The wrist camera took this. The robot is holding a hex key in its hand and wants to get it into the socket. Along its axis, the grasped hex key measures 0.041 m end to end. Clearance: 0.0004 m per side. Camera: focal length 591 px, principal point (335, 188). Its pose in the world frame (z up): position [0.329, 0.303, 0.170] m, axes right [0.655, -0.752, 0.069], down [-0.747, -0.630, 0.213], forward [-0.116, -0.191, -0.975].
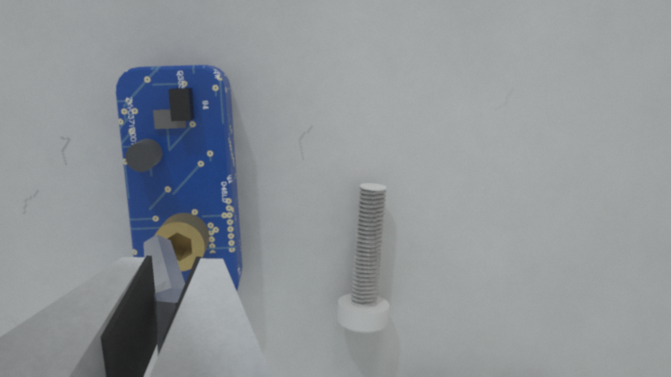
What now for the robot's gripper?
Tilt the hex key's tail end 17° left, pivoting on its tip. Twist it 3° counterclockwise, as seen from its tail end. Move the hex key 2.2 mm right and 3.9 mm down in the image. Then slide it straight in.
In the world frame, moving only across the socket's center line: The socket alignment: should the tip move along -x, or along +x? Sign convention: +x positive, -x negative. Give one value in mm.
-1.5
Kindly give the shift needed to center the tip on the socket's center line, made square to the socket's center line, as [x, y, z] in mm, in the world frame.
[-1.5, -4.2, 0.0]
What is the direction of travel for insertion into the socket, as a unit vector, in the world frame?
[0.00, 0.00, -1.00]
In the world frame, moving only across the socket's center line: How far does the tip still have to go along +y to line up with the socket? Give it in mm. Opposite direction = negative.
-4.2
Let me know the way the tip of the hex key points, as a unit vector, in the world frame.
[-0.18, 0.23, -0.96]
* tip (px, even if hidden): (157, 248)
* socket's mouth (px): (178, 246)
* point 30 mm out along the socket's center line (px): (150, 292)
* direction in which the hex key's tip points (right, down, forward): [-0.35, -0.21, 0.91]
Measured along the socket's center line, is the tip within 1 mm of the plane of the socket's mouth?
no
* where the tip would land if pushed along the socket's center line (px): (168, 232)
